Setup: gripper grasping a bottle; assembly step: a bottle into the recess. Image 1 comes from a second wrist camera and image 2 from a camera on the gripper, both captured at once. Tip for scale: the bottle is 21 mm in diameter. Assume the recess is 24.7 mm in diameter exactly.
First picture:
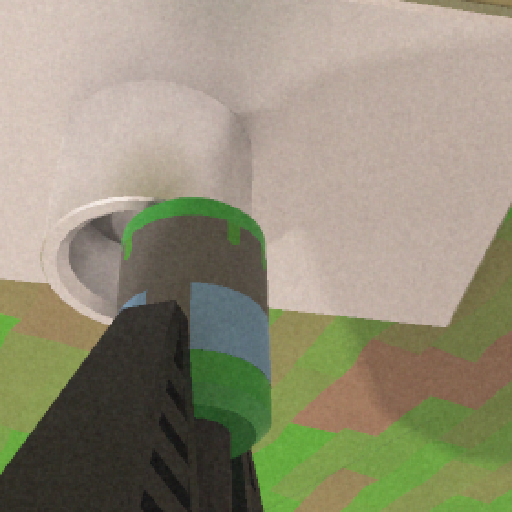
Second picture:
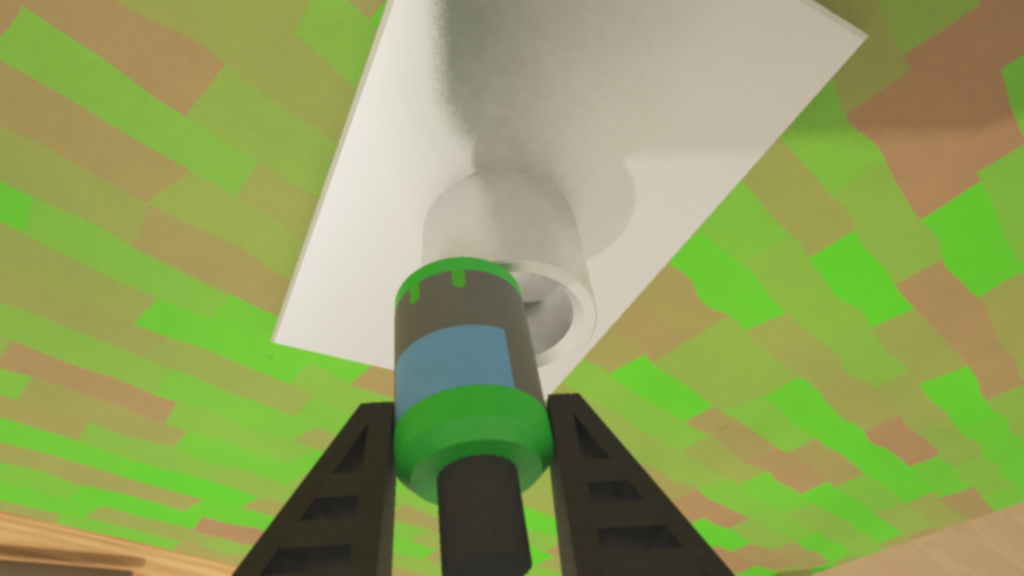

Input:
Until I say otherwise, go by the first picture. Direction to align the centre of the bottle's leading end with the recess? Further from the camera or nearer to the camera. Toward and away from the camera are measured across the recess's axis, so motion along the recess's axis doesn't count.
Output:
further
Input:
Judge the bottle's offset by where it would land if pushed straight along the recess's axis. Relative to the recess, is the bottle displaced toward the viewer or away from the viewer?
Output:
Toward the viewer
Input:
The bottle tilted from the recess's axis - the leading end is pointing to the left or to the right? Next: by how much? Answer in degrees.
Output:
left, 2°
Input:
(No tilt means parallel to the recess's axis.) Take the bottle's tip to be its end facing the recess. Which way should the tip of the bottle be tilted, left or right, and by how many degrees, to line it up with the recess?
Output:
Right, 2 degrees
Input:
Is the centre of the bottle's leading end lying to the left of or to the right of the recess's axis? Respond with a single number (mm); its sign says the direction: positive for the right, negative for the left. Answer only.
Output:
+6.8
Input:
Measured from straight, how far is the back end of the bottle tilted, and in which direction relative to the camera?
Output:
3°, away from the camera
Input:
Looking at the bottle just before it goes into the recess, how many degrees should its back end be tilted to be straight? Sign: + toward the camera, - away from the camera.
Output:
+3°
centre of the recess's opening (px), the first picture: [146, 272]
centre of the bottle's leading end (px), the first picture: [194, 235]
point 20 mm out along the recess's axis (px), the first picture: [134, 376]
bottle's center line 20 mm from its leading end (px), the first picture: [192, 350]
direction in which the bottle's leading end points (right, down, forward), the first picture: [-0.04, -0.83, 0.55]
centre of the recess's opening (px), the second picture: [508, 327]
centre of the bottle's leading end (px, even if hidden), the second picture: [458, 296]
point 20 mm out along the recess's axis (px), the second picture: [517, 420]
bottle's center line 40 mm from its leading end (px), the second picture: [482, 528]
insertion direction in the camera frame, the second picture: [-0.07, -0.70, 0.71]
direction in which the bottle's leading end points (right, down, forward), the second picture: [-0.14, -0.69, 0.71]
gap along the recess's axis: 2.7 mm
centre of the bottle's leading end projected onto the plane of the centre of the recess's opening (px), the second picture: [457, 285]
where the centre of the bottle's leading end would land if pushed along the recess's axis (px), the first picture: [195, 221]
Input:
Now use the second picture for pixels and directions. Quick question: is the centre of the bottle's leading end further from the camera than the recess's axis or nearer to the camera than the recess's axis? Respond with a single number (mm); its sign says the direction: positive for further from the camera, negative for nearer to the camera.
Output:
-11.7
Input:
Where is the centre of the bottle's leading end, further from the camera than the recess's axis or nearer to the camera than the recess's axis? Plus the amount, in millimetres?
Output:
nearer, 11.7 mm
